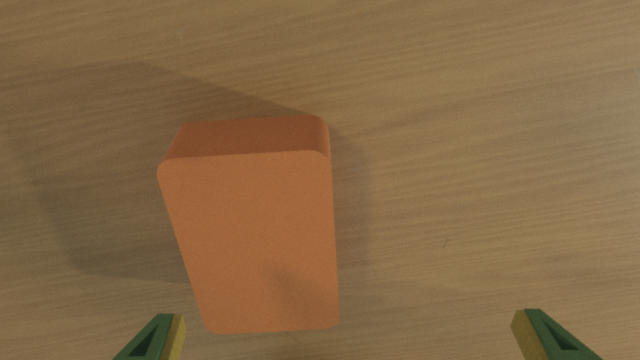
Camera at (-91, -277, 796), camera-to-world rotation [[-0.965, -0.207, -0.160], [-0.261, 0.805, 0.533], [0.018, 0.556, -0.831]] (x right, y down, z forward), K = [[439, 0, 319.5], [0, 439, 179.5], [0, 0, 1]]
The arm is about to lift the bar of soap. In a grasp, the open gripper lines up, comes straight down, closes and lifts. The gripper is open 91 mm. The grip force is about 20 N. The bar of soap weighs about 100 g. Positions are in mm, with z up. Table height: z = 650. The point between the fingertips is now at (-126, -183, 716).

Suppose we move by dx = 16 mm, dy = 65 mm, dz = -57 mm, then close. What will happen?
It slips out as the fingers close.
